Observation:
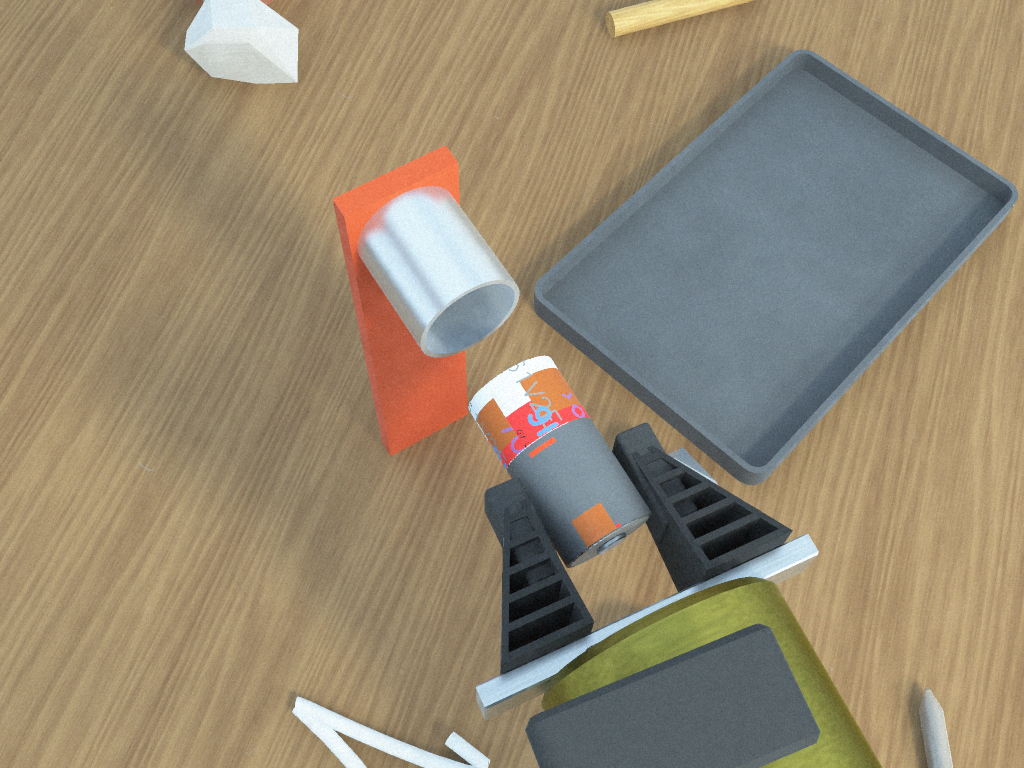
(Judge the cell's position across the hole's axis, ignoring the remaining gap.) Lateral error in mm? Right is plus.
-1.2 mm

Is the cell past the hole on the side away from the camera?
Yes

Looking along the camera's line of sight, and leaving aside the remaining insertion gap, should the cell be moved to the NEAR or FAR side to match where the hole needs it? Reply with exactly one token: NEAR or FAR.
NEAR

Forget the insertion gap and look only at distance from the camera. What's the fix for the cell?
Move it toward the camera.

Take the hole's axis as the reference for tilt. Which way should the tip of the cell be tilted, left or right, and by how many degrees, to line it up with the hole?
Left, 2 degrees

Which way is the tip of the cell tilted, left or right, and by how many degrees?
Right, 2 degrees

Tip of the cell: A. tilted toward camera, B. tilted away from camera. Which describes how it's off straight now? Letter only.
A

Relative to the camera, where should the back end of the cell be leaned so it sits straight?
Toward the camera

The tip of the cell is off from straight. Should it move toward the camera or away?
away
